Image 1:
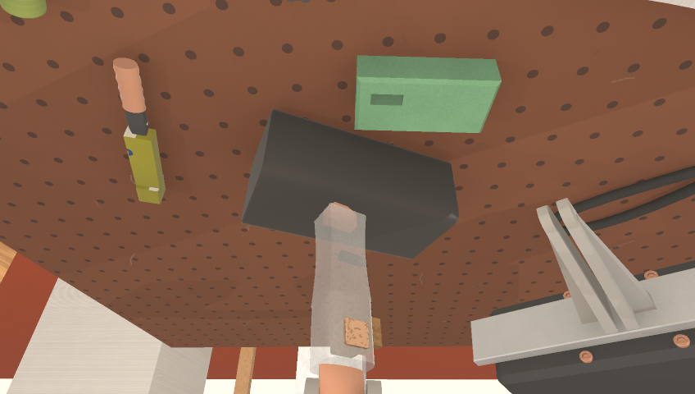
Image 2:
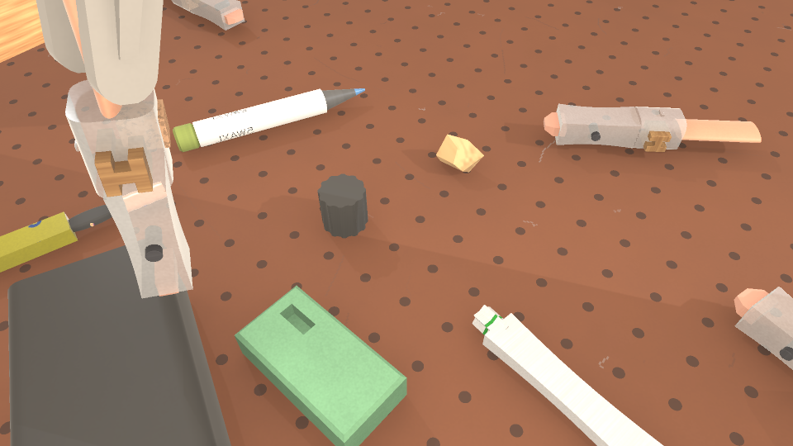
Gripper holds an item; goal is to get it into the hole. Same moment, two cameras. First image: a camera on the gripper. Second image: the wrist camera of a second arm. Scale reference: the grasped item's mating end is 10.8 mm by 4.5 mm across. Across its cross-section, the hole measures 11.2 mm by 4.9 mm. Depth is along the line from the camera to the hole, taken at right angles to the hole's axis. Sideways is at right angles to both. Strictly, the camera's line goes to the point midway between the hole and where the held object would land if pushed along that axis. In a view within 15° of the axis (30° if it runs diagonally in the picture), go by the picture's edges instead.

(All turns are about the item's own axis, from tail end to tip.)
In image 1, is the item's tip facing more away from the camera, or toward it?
away
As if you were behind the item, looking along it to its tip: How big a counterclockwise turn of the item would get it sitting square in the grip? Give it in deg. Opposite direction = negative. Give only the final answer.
+30
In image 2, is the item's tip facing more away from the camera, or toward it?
away
